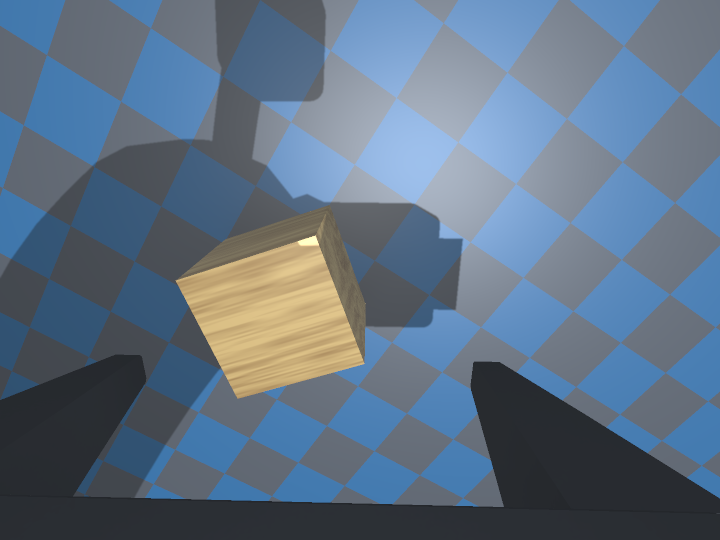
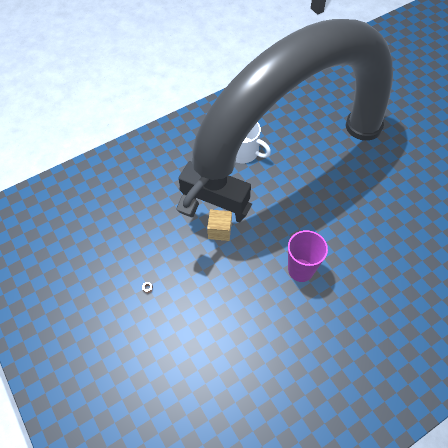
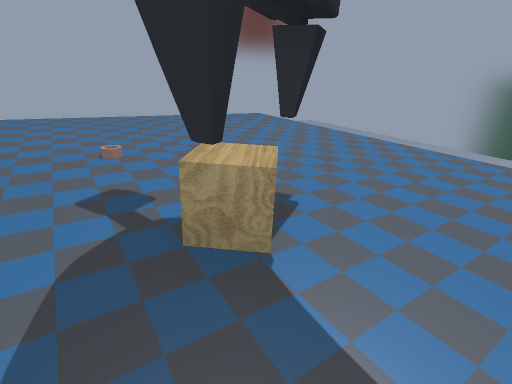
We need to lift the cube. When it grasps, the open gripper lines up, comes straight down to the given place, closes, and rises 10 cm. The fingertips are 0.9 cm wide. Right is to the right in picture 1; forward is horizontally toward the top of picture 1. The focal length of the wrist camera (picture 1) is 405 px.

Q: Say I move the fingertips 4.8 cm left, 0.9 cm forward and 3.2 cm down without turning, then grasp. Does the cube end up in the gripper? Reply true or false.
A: false

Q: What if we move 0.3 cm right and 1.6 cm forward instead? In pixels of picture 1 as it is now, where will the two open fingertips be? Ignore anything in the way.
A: [146, 321] and [489, 327]

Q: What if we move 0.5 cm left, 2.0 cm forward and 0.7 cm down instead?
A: [126, 296] and [455, 302]

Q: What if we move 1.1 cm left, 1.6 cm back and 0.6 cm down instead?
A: [130, 398] and [428, 404]
